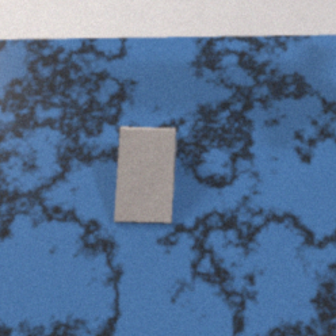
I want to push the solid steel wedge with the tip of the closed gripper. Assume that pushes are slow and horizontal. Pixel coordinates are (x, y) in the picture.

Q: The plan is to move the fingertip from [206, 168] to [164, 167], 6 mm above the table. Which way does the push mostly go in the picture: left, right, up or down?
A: left

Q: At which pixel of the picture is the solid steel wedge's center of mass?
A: [147, 166]

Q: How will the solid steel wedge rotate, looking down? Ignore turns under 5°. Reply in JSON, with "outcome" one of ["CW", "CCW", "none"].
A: {"outcome": "none"}
